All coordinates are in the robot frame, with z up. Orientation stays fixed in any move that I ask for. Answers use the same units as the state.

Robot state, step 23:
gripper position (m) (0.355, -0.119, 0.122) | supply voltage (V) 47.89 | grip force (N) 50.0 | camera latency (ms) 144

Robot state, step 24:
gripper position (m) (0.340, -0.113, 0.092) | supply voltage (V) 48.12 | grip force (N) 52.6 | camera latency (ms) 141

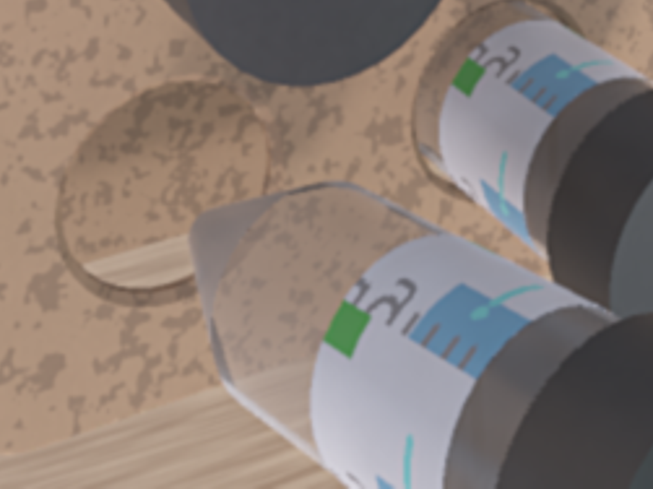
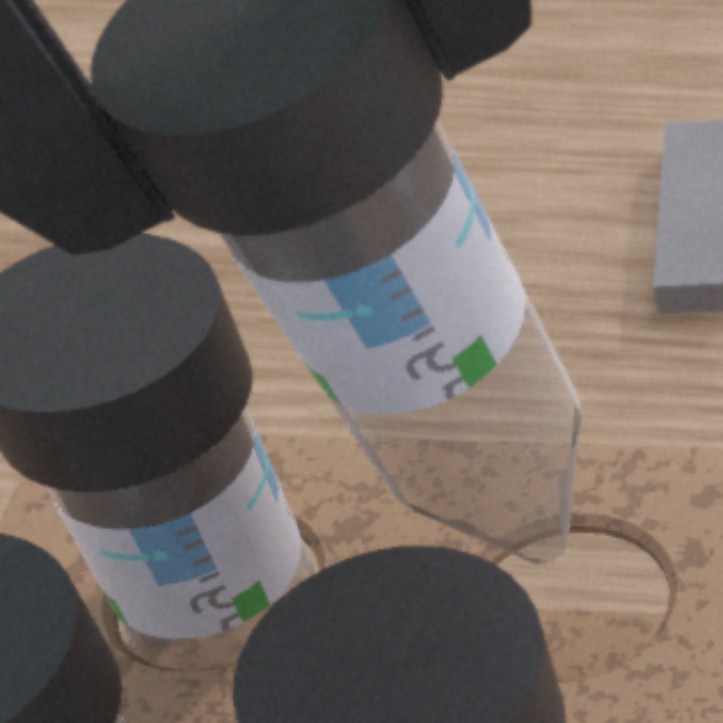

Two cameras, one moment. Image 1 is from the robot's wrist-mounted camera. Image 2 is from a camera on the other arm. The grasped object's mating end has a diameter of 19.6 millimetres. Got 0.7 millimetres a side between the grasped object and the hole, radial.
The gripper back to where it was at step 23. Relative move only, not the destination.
(0.015, -0.006, 0.030)

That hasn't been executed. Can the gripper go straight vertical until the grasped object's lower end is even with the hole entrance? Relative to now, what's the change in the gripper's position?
(0.000, 0.000, -0.005)

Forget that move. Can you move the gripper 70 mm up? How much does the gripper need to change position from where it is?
(0.000, 0.000, 0.070)

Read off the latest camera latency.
141 ms
